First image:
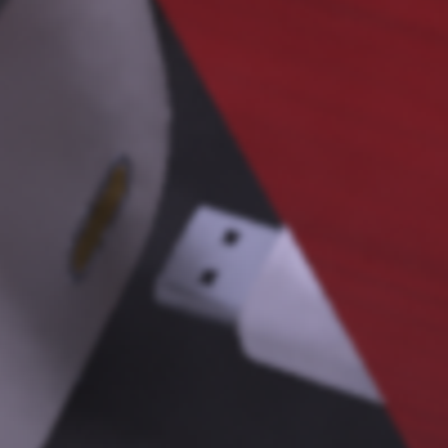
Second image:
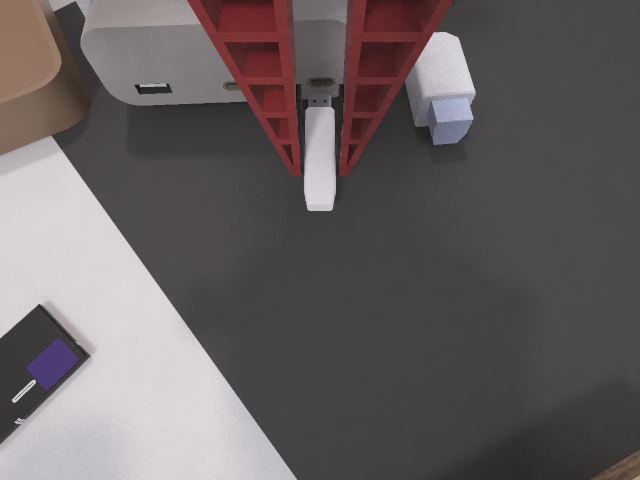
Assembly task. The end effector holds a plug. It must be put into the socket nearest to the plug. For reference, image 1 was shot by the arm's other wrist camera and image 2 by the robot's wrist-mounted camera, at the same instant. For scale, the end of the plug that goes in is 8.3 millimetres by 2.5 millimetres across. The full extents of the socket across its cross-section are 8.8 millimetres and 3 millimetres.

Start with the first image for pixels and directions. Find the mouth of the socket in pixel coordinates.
(99, 218)
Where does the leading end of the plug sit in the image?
(178, 254)
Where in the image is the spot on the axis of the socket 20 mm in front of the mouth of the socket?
(367, 296)
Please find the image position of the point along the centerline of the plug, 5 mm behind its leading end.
(244, 276)
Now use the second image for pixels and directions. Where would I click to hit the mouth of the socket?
(320, 82)
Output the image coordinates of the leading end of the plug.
(319, 96)
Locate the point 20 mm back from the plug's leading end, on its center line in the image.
(319, 141)
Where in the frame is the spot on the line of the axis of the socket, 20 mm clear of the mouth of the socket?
(323, 126)
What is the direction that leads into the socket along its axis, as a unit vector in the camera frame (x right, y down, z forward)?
[-0.04, -0.91, 0.41]
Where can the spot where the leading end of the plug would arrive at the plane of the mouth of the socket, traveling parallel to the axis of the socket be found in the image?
(319, 83)
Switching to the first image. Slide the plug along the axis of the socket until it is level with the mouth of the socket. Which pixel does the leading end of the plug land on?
(98, 230)
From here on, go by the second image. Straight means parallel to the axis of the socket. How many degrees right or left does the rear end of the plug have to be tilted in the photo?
2° right.
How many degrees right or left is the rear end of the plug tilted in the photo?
2° left.
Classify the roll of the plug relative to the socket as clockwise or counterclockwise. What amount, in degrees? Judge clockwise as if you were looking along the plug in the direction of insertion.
1° clockwise
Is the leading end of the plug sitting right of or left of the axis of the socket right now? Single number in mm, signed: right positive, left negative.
-1
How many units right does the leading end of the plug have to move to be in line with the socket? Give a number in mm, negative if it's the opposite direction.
1
